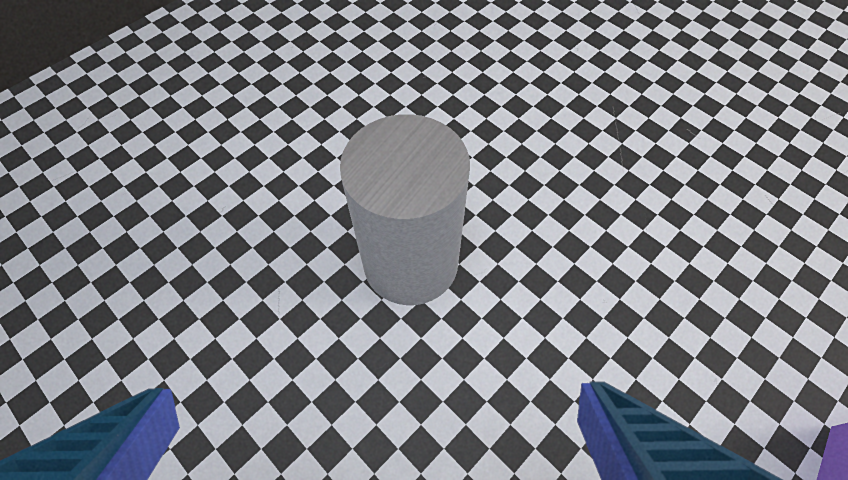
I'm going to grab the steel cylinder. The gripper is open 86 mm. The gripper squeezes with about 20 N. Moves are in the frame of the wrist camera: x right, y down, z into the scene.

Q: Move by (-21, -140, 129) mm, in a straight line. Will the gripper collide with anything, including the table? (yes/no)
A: no
